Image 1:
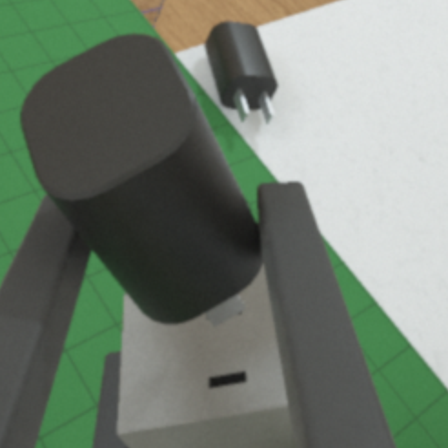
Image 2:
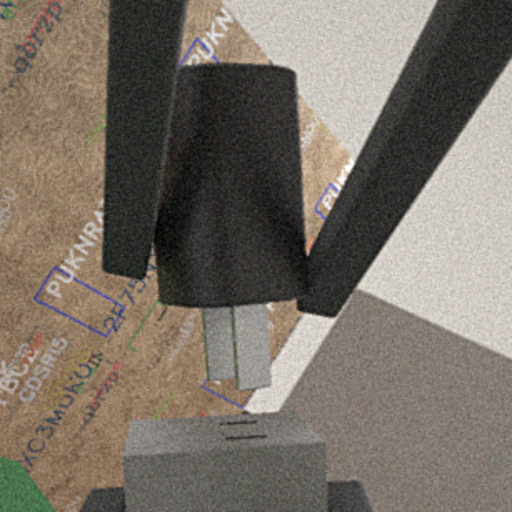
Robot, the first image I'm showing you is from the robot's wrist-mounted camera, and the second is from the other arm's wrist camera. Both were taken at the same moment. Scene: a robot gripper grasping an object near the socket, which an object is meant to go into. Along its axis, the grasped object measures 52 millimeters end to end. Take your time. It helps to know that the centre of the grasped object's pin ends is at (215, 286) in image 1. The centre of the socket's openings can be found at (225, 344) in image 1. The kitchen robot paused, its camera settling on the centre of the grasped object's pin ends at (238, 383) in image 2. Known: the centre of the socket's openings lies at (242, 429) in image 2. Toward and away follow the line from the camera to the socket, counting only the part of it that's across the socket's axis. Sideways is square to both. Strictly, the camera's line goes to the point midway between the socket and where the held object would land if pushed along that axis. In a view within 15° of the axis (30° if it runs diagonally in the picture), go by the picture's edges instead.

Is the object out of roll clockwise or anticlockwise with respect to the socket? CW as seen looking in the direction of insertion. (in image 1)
Anticlockwise
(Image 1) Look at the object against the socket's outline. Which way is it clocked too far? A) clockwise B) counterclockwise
B
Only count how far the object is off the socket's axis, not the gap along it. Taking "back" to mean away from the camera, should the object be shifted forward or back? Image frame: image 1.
forward
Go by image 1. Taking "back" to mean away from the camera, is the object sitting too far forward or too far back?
too far back
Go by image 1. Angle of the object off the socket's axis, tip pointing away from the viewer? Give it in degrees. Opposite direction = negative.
2
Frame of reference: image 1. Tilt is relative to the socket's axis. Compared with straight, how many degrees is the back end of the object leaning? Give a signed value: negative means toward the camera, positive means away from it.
-2°
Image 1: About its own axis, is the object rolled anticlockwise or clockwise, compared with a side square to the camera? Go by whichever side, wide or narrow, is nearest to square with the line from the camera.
Clockwise
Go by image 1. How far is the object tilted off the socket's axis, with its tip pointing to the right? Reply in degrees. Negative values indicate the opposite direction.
3
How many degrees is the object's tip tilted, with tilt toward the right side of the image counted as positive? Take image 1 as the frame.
3°
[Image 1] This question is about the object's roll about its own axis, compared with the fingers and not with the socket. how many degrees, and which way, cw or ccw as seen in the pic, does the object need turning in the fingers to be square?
21° cw
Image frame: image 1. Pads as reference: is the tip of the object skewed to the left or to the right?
Right
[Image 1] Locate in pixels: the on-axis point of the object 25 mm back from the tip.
(169, 213)
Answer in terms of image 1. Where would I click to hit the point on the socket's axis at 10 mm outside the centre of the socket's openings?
(210, 317)
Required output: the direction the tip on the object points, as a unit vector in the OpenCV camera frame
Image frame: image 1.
[0.29, 0.68, 0.68]
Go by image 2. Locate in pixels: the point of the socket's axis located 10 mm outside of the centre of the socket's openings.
(239, 372)
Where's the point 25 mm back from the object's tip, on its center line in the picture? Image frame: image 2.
(228, 245)
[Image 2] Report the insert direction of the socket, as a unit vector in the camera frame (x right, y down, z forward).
[0.04, 0.99, 0.13]
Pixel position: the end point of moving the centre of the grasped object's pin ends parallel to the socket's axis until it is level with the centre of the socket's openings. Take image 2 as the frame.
(240, 421)
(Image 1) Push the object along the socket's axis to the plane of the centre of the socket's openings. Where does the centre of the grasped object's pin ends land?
(225, 306)
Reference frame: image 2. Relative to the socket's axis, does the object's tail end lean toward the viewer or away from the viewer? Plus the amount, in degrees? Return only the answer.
Toward, 3°
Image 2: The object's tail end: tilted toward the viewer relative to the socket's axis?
Yes
